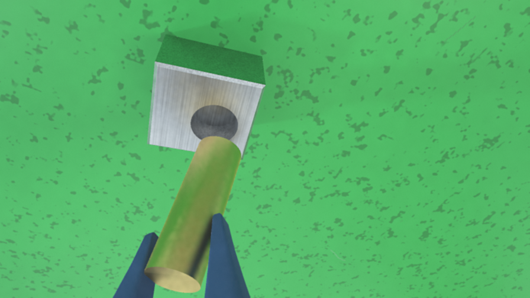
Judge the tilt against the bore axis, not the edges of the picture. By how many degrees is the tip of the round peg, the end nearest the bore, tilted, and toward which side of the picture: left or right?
12.9° to the right
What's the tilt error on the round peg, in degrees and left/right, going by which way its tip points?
12.9° right
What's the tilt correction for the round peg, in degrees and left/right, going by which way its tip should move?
12.9° left
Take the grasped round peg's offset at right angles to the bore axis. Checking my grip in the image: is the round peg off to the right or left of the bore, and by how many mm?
Right, 2.7 mm
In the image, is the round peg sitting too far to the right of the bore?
Yes
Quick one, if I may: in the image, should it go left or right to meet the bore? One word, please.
left
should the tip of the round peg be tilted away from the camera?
yes
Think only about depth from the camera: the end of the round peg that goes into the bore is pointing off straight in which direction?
Toward the camera
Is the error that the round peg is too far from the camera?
Yes
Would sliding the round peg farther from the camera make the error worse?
Yes
